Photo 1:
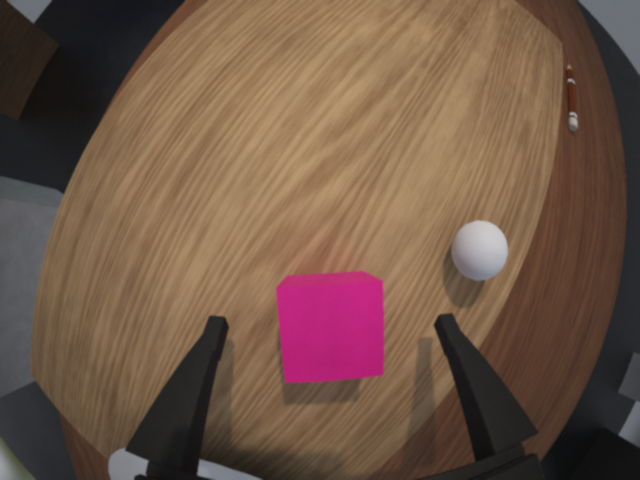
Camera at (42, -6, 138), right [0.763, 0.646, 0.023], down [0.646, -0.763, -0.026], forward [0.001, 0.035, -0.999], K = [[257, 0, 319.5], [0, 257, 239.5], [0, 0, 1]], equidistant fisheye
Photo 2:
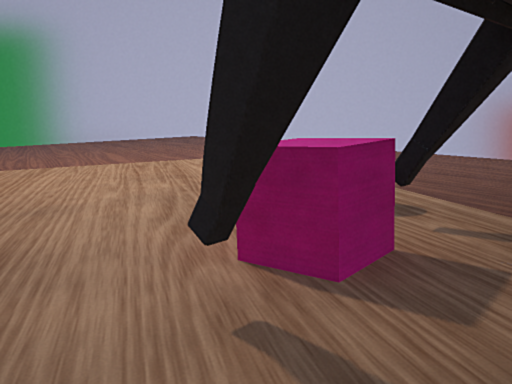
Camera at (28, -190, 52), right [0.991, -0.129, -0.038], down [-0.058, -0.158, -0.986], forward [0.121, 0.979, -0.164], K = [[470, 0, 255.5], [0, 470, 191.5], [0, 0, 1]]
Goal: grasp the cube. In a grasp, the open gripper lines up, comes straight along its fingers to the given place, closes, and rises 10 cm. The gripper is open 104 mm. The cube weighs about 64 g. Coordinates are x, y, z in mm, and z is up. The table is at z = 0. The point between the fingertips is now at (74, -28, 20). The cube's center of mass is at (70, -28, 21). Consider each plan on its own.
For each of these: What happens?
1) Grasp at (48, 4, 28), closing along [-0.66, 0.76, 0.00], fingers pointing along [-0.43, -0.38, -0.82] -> A finger hits the cube on the way in.
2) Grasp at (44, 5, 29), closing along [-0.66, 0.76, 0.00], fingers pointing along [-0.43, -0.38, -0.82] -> A finger hits the cube on the way in.
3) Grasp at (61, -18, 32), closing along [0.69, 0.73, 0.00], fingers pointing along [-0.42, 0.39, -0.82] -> It's held firmly, and lifts cleanly.
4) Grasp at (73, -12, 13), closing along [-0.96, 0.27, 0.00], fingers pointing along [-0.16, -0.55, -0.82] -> It slips out as the fingers close.
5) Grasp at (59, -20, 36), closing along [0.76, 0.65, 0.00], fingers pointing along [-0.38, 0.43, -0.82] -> It's held firmly, and lifts cleanly.
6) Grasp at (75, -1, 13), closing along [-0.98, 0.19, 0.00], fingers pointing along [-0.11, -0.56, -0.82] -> It slips out as the fingers close.
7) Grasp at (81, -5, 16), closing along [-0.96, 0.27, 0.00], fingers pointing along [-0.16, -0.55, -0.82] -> It slips out as the fingers close.
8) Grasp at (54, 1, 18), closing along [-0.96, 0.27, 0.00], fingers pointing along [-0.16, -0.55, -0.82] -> It slips out as the fingers close.
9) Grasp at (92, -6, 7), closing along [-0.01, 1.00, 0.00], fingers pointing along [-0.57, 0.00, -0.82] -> A finger hits the ball on the way in.
